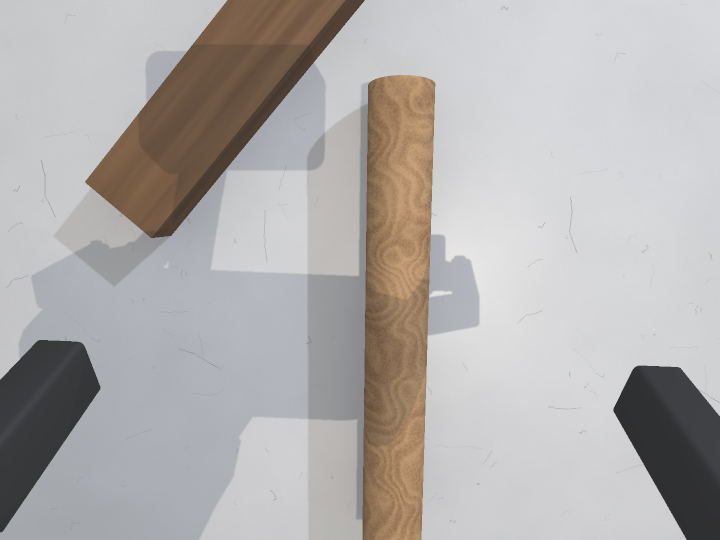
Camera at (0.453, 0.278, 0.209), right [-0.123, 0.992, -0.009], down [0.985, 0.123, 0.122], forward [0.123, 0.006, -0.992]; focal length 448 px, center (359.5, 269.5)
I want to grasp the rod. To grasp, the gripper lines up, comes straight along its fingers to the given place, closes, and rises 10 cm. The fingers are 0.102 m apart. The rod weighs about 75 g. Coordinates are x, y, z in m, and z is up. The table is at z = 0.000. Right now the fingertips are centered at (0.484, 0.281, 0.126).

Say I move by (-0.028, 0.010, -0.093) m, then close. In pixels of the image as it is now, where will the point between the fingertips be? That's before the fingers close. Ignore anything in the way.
(395, 225)

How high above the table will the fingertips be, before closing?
0.033 m

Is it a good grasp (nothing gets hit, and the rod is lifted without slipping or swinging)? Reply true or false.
false

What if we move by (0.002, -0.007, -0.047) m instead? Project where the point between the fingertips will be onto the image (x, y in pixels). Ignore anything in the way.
(335, 324)

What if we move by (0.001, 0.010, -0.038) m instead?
(394, 336)

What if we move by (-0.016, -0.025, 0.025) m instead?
(179, 306)

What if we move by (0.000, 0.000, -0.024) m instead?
(358, 342)
